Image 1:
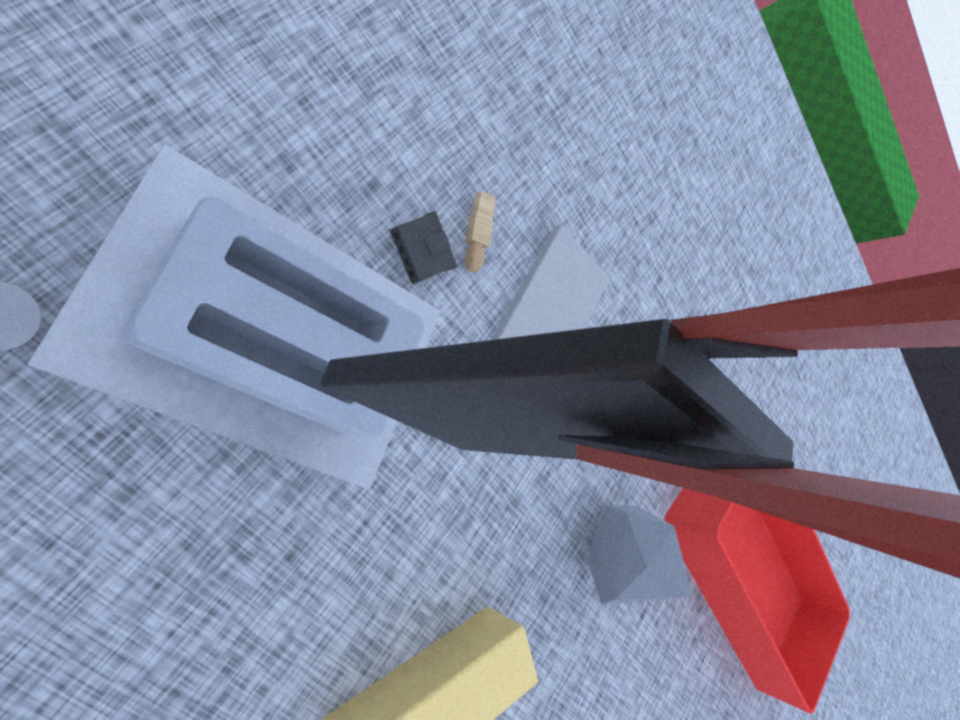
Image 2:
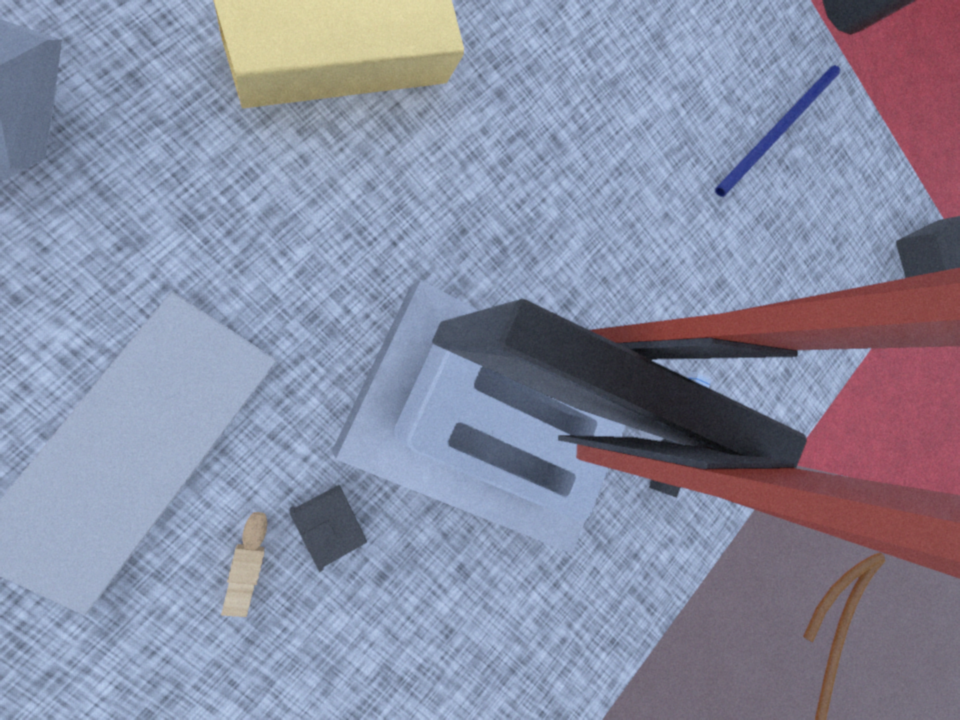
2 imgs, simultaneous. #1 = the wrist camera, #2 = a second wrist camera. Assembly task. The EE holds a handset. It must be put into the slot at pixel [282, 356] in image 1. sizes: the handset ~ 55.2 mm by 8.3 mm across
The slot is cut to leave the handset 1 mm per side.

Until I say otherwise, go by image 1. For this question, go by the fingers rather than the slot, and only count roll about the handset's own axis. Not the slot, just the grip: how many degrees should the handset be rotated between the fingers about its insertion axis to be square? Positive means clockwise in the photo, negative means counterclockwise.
-19.6°

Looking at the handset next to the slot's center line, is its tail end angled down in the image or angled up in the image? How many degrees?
1.4° up

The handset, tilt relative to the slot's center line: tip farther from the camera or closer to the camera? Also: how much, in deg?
8.3° closer

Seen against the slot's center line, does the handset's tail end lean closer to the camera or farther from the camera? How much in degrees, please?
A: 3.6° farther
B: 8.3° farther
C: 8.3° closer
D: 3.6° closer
B

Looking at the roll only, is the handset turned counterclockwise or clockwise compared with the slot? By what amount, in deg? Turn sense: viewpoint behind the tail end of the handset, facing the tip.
1.4° counterclockwise

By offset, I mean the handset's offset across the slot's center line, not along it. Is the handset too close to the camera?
No.
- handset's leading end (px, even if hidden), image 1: (402, 408)
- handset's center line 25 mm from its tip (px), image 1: (457, 409)
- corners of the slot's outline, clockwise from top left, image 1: (201, 299), (364, 378), (353, 406), (184, 330)
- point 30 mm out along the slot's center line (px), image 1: (314, 352)
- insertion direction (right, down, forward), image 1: [-0.58, 0.05, 0.81]
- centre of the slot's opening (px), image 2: (538, 405)
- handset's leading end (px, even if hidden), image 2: (512, 366)
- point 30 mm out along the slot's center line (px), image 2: (575, 413)
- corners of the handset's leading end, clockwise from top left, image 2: (442, 322), (586, 388), (578, 407), (433, 342)
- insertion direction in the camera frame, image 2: [-0.33, 0.00, 0.94]
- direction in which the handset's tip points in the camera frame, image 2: [-0.19, -0.02, 0.98]
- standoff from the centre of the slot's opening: 33.1 mm
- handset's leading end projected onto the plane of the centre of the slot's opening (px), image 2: (479, 364)
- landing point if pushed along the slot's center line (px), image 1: (357, 405)
